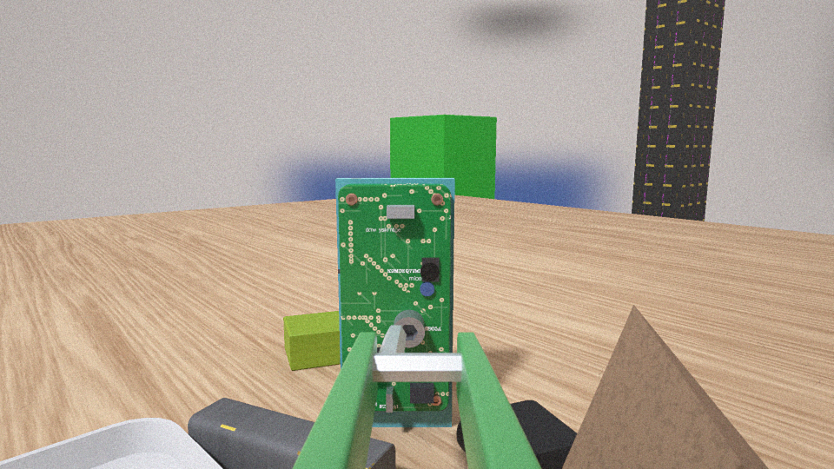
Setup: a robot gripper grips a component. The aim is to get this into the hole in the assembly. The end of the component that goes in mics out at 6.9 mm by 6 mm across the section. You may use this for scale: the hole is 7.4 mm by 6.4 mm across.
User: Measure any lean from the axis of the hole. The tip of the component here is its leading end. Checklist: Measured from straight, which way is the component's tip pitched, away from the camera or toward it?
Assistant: The tip is pitched 11.6° away from the camera.
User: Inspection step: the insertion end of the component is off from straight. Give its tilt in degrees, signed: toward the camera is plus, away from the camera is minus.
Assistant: -11.6°
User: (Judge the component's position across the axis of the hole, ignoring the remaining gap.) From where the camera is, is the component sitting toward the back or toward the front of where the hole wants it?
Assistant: front
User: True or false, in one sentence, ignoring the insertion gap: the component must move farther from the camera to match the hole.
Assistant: True, it must move farther from the camera.
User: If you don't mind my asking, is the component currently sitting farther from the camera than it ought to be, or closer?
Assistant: closer
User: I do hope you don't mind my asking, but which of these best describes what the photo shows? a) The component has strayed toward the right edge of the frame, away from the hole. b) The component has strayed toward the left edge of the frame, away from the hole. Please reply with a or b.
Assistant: b
